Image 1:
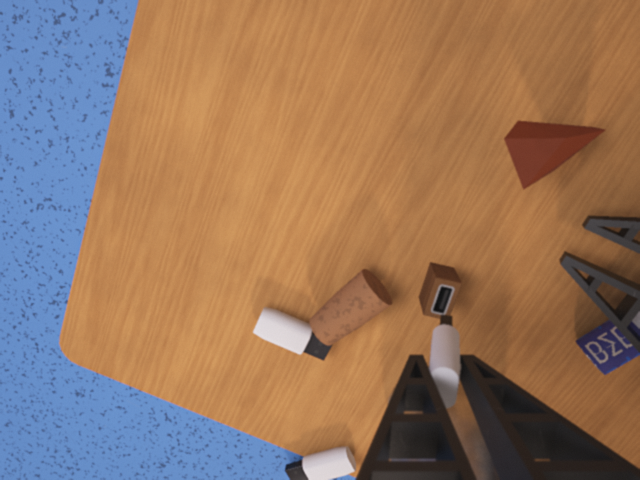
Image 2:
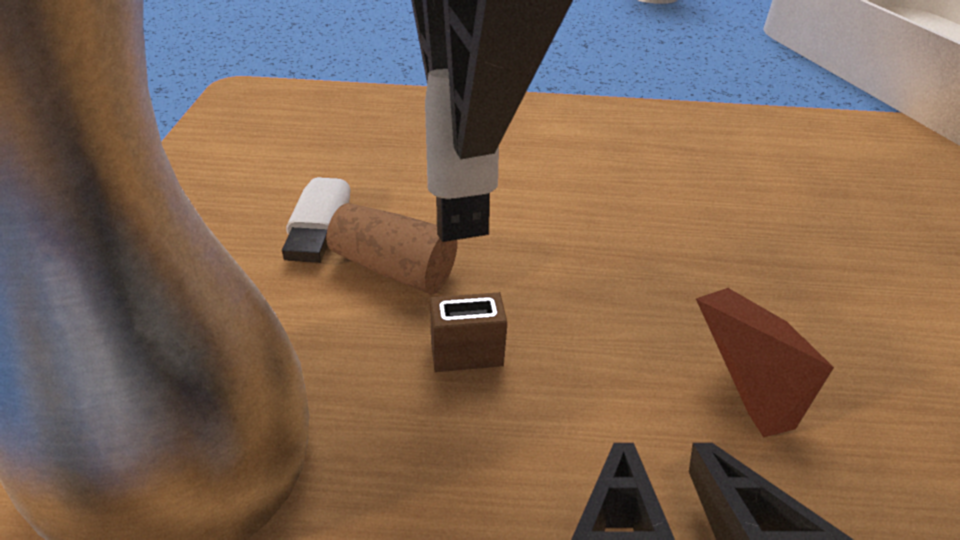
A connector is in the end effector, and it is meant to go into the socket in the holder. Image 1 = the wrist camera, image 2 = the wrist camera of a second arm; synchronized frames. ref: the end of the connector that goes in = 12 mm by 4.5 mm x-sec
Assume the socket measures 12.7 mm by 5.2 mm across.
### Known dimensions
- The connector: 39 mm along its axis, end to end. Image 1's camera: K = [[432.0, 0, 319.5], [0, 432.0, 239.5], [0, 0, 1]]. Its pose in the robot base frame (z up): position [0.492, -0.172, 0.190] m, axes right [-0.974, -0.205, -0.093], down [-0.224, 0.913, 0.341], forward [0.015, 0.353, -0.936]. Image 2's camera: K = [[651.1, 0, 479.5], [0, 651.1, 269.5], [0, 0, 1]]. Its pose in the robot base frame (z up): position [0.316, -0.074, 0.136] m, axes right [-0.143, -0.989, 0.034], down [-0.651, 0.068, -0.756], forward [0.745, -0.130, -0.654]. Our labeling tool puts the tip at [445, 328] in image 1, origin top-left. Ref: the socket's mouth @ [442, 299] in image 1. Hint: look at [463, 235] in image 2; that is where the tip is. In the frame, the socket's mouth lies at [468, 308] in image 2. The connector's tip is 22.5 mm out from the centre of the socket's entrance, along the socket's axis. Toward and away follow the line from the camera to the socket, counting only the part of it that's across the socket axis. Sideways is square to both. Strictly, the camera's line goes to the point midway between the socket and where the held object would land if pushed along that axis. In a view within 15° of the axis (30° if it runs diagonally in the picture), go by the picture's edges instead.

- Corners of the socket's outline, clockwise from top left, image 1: [441, 285], [452, 288], [443, 313], [432, 311]
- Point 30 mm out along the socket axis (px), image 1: [456, 337]
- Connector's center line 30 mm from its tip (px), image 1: [443, 372]
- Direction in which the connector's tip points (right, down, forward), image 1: [0.28, -0.29, 0.92]
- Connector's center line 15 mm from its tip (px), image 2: [463, 176]
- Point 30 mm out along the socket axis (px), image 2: [471, 215]
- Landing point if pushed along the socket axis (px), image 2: [461, 302]
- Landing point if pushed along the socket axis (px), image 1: [436, 301]
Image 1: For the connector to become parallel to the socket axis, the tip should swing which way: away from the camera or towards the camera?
Towards
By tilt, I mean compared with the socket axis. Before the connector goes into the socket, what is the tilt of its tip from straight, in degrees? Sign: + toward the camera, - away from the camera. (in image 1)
-7°
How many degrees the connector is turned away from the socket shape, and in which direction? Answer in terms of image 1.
12° counterclockwise
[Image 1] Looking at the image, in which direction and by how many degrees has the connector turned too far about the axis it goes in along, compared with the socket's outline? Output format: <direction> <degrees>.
counterclockwise 12
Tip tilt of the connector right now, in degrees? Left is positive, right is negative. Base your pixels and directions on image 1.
-9°
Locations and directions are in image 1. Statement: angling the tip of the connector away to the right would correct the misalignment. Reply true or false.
false
